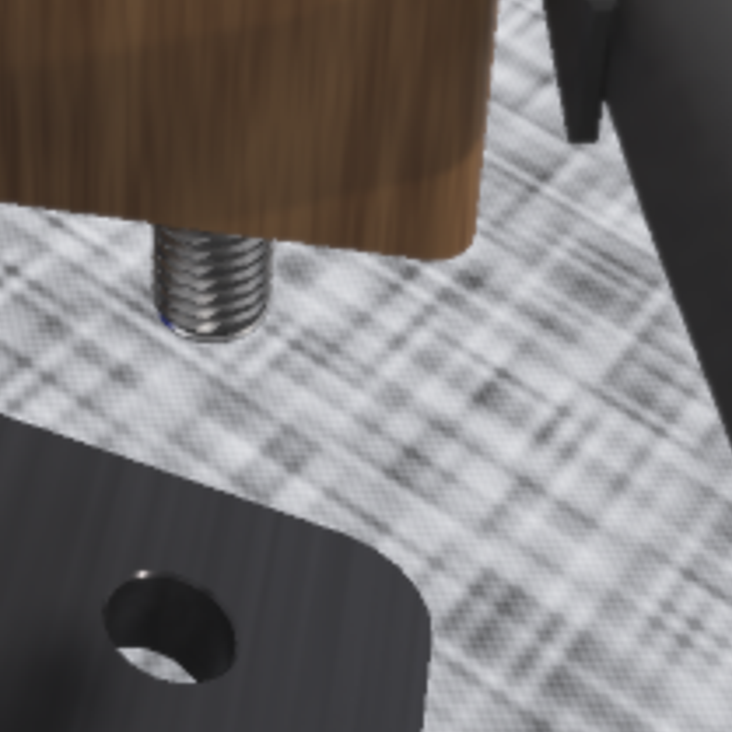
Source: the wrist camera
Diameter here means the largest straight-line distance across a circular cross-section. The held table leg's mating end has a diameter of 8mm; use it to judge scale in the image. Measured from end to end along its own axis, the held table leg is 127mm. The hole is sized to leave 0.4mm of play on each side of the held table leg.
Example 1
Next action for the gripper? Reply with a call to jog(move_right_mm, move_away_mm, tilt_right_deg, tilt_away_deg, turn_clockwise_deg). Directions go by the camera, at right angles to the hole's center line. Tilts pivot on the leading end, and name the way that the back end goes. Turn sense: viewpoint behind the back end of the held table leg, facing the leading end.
jog(4.8, -10.8, 13, 11, 0)

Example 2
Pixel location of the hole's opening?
(171, 625)

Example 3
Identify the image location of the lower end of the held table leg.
(211, 301)

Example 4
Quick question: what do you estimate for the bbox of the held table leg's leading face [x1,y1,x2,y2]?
[152, 259, 269, 346]

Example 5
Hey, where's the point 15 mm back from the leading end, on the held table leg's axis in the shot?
(215, 132)

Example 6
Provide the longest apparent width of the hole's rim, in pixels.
137 px

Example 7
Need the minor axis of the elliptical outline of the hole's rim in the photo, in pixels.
97 px

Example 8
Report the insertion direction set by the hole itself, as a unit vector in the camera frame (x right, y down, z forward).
[-0.26, 0.86, 0.44]

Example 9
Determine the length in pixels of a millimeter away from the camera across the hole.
11.2

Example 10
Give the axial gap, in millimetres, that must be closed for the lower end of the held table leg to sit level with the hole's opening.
16.8 mm

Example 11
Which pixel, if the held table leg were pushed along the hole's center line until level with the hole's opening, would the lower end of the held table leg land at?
(143, 490)
